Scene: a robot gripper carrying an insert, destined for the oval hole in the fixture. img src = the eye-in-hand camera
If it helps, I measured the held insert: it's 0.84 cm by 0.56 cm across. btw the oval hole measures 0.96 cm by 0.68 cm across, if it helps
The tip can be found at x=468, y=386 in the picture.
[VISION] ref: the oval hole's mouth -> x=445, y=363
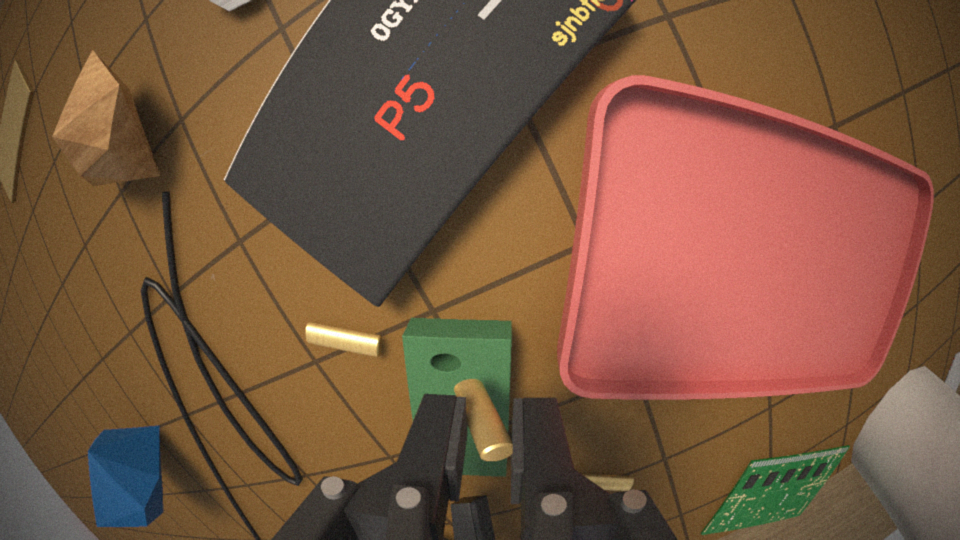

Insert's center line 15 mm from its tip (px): x=483, y=419
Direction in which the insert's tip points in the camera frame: [-0.28, -0.32, 0.91]
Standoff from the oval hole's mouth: 12 mm
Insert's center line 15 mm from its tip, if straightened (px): x=462, y=421
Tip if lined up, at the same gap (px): x=439, y=385
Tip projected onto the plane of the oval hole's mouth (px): x=471, y=363

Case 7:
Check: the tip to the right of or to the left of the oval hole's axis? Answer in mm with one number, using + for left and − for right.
-8

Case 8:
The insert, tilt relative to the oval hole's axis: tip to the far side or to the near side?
Far side

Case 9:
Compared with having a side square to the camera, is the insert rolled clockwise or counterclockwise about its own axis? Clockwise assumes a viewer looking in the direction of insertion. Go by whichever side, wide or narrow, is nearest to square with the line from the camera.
Clockwise

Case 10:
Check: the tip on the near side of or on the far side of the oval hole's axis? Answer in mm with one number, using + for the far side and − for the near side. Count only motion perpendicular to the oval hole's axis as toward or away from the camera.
-2

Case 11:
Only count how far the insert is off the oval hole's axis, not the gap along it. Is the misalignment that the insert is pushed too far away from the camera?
No

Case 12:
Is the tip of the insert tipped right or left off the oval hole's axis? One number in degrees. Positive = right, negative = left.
-19

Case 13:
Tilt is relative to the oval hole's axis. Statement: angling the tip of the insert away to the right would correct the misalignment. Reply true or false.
true
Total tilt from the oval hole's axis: 20°
